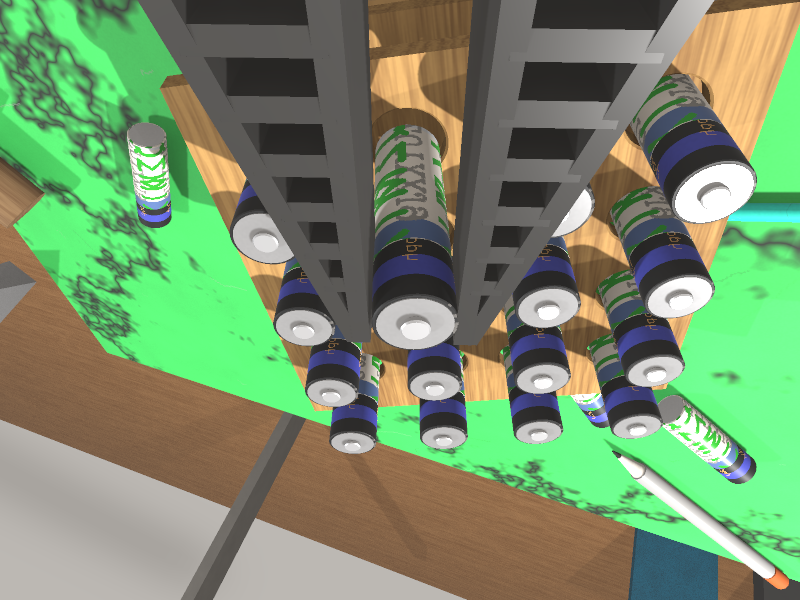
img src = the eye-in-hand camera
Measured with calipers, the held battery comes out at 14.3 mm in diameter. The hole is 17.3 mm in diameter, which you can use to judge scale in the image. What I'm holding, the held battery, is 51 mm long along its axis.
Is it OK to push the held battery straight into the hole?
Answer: No. Move the held battery 1.2 mm toward the camera. Then guide it straight in.
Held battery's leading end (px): (407, 152)
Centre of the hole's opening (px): (407, 144)
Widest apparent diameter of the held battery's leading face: 64 px
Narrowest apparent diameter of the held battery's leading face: 55 px
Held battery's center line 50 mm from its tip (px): (415, 325)
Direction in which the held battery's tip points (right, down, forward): [-0.02, -0.74, 0.67]
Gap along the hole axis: 1.2 mm
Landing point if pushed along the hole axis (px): (407, 149)
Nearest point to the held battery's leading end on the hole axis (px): (407, 147)
